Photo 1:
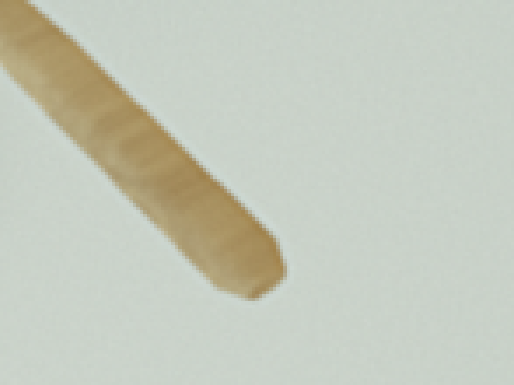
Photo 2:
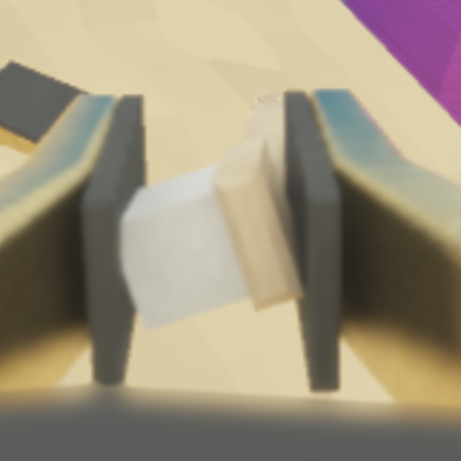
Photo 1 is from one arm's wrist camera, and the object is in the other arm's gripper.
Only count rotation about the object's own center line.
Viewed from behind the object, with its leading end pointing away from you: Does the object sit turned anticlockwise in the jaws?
yes
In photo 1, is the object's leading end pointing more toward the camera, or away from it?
toward
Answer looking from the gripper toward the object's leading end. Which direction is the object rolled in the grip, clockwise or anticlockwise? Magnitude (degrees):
18° anticlockwise
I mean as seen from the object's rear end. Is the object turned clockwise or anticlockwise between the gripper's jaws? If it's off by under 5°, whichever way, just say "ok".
anticlockwise
